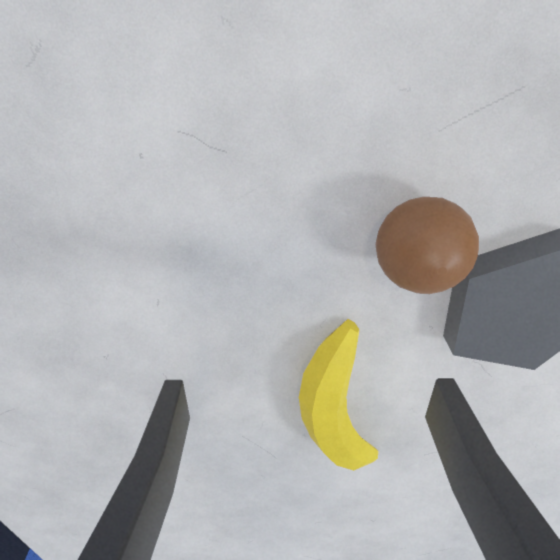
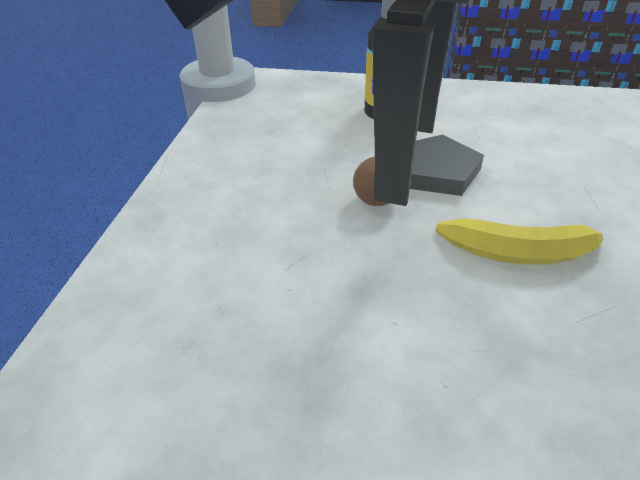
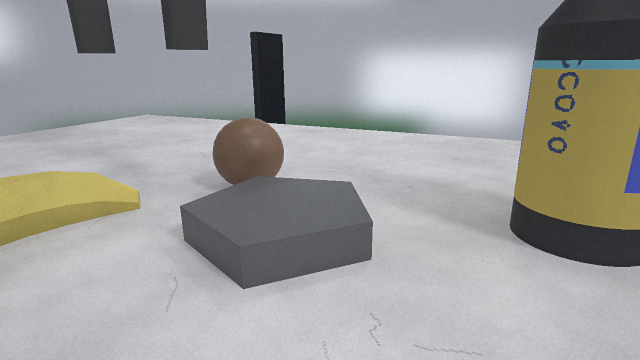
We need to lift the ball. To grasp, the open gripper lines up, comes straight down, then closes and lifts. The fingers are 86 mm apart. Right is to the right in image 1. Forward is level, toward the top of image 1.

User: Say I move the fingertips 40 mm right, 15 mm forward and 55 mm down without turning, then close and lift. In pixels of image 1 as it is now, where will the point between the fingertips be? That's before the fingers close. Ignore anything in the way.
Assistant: [390, 278]

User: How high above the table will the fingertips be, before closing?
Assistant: 24 mm

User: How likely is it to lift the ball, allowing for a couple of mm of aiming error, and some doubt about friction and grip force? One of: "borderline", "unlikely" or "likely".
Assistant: borderline
